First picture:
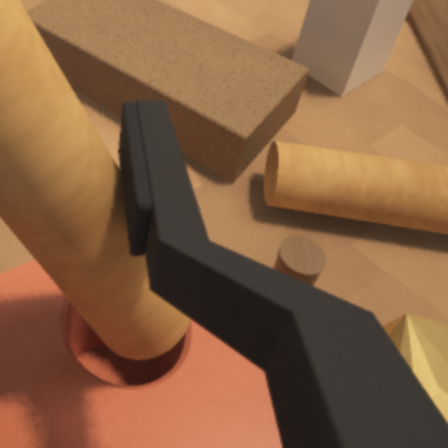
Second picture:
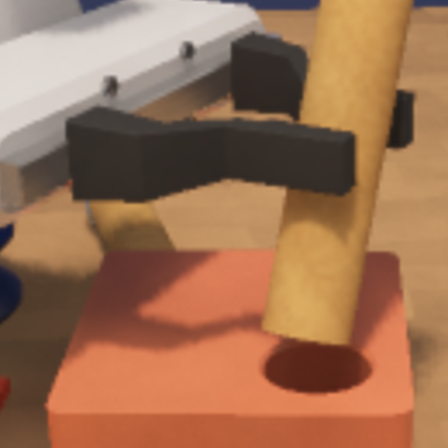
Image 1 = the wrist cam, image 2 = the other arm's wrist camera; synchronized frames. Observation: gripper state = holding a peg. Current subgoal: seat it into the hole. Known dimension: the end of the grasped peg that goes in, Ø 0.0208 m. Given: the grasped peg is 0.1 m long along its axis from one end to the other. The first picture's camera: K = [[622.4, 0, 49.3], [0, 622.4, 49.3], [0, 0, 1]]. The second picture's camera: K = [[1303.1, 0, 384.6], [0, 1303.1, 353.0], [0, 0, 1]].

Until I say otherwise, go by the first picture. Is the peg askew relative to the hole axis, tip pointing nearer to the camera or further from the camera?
Further

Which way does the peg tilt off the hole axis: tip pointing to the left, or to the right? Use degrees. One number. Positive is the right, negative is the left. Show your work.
Tip at (142, 307)
50 mm back along its center line: (36, 156)
If it were straight, that would be at (172, 135)
The difference has a component of 130.5 px to the left
At about 6.37 px/mm, that's 130.5 / 6.37 = 20.5 mm
Its rear end leans asin(20.5 / 50) = 24° that way, so its tip points to the right
Final answer: 24

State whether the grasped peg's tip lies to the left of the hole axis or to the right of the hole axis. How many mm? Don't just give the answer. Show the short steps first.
Tip at (142, 307), hole at (125, 321)
Gap along the axis ≈ 8.5 mm
Pushed straight in, it lands at (139, 328)
Its miss has a component of 14.9 px to the right
Scale that way ≈ 4.78 px/mm
Offset = 14.9 / 4.78 = 3.1 mm
Final answer: 3.1 mm right
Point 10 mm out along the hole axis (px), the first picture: (129, 295)
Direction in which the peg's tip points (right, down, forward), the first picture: [0.42, 0.71, 0.56]
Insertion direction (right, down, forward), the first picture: [0.00, 0.79, 0.62]
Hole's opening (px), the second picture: (317, 364)
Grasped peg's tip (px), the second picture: (305, 336)
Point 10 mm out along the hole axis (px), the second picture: (317, 326)
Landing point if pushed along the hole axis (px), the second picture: (305, 368)

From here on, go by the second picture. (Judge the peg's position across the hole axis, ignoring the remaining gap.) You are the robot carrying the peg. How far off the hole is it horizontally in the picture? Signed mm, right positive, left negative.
-2.7 mm
